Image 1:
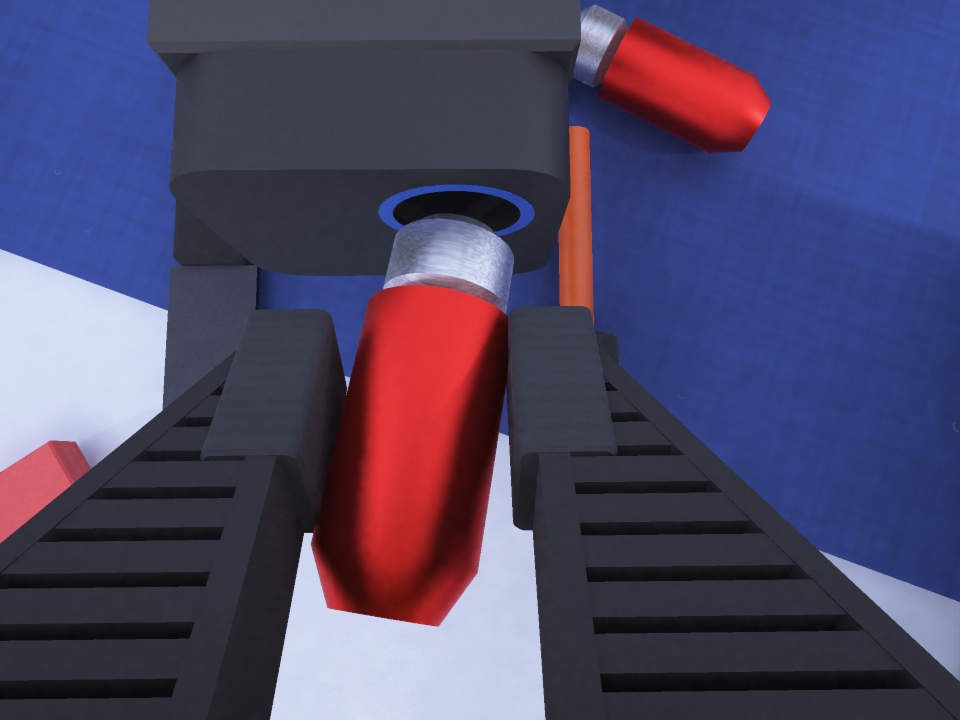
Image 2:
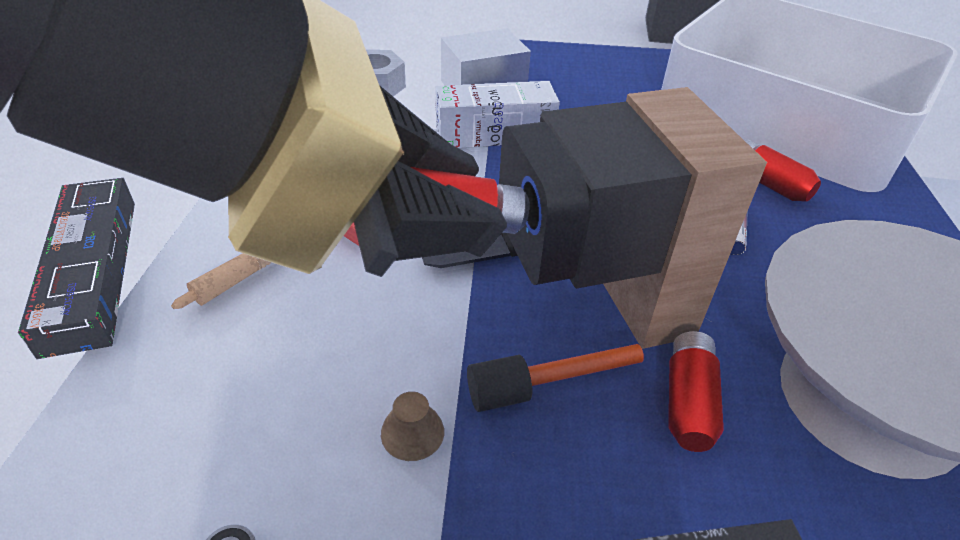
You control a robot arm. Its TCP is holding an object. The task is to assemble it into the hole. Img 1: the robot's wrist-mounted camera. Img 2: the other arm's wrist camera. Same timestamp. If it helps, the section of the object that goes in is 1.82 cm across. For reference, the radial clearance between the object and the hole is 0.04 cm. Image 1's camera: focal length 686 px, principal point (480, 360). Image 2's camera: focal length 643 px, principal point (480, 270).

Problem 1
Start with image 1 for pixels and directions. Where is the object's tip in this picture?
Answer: (457, 237)

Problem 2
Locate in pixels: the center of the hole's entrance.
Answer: (456, 215)

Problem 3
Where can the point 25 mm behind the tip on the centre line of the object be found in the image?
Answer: (427, 392)

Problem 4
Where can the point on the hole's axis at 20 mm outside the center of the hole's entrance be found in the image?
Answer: (456, 348)

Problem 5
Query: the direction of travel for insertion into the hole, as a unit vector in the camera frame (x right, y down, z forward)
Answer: [0.00, -0.99, 0.15]

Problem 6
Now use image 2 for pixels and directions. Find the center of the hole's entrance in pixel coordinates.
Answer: (530, 205)

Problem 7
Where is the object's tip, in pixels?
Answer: (523, 211)

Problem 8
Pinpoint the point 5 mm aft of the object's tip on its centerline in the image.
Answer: (511, 209)

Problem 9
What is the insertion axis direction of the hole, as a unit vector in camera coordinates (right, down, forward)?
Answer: [0.96, -0.17, 0.22]

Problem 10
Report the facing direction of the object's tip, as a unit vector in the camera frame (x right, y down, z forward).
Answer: [0.96, 0.10, 0.26]

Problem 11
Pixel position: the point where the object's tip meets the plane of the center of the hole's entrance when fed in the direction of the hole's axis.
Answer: (530, 210)

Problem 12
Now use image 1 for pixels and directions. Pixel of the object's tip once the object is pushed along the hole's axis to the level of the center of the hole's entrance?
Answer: (457, 220)

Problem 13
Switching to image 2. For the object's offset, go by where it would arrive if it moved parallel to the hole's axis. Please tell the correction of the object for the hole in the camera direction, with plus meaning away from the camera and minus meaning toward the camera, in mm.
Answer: -1.5 mm

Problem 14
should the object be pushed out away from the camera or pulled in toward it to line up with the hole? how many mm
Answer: pulled in toward the camera, 1.5 mm

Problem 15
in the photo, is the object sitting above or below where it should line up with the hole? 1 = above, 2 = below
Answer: 2

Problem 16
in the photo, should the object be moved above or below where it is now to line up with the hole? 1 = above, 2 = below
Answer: 1

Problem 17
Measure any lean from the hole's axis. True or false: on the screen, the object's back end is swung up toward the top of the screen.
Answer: True

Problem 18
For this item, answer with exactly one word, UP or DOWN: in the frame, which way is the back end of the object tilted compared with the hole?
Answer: UP

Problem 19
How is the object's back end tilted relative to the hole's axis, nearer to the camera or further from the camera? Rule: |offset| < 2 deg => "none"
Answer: none
